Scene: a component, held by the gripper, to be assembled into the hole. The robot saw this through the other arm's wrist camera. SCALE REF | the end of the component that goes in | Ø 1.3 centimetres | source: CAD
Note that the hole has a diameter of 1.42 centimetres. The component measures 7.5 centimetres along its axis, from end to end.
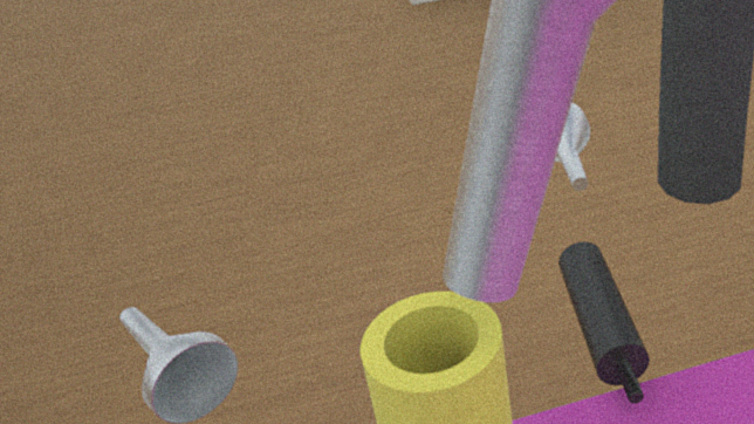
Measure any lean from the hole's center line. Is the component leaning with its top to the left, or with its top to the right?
Top to the right
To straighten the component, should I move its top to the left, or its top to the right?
Top to the left
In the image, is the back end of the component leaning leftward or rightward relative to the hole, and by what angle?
Rightward, 18°
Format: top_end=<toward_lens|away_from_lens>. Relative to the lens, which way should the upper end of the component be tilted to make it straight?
top_end=toward_lens
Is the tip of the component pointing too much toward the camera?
Yes
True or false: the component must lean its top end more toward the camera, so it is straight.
True
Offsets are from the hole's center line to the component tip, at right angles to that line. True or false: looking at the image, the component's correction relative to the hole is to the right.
False
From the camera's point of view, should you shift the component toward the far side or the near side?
The far side
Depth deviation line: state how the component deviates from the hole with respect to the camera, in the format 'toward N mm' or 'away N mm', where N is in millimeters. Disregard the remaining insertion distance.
toward 4.6 mm
